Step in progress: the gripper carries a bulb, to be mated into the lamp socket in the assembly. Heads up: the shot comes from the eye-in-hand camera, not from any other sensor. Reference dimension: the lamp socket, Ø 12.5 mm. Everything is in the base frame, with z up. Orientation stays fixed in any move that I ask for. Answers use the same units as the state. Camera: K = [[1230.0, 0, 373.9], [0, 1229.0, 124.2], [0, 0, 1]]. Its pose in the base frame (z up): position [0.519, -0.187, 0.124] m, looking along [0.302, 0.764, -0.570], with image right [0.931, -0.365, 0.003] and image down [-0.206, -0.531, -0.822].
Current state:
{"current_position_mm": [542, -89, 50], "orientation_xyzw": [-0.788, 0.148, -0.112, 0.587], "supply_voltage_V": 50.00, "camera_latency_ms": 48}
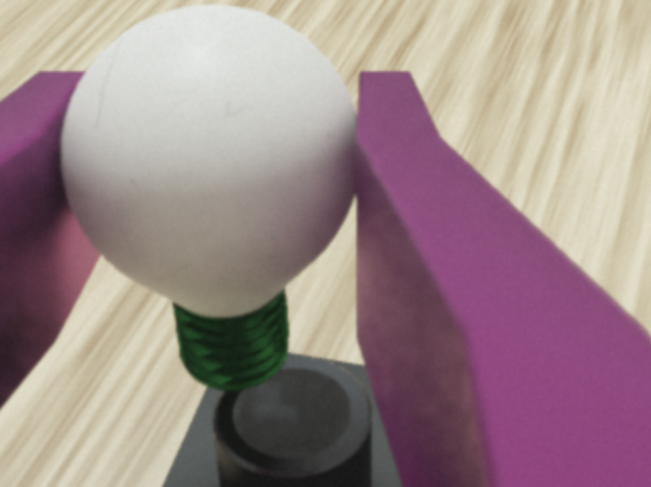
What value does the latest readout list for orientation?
[-0.788, 0.148, -0.112, 0.587]

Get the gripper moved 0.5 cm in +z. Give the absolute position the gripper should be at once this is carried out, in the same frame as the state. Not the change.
[542, -89, 55]
